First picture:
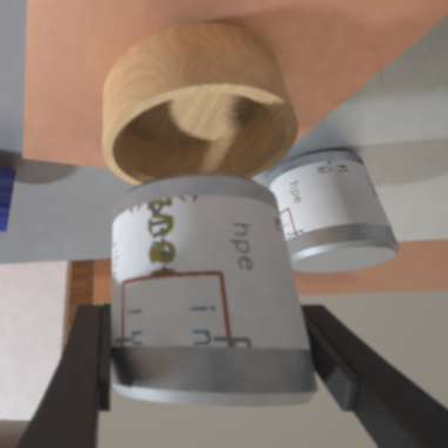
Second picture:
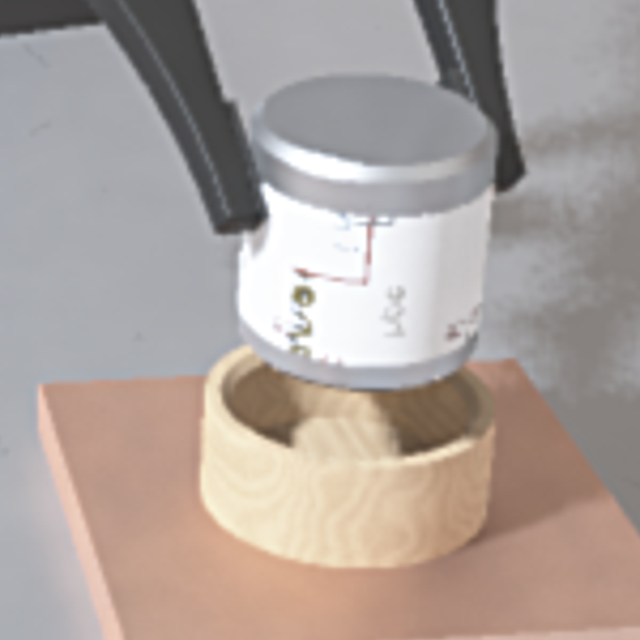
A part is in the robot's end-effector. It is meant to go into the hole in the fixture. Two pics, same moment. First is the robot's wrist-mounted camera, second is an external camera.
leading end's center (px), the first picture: [191, 204]
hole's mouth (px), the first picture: [195, 150]
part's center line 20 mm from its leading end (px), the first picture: [198, 278]
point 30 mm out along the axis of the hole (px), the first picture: [210, 253]
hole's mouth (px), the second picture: [349, 396]
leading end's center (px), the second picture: [355, 338]
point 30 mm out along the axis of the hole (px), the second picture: [359, 252]
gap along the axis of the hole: 14.8 mm
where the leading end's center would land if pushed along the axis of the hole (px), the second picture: [350, 409]
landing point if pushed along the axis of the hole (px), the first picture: [185, 159]
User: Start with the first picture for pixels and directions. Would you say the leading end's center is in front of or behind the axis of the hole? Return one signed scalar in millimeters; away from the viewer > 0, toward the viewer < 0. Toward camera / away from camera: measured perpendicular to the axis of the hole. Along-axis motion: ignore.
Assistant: +3.9
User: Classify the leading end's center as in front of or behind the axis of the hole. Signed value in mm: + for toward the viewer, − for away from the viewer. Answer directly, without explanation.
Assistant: -3.9
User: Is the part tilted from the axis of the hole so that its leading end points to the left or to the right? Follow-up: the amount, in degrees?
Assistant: 2° right
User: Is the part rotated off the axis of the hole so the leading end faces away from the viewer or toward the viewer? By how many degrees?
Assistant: 2° toward
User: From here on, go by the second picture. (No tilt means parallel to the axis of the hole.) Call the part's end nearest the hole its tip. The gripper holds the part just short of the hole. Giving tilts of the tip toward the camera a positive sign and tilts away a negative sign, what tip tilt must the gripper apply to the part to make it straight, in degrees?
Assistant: +3°
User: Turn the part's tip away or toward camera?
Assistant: toward
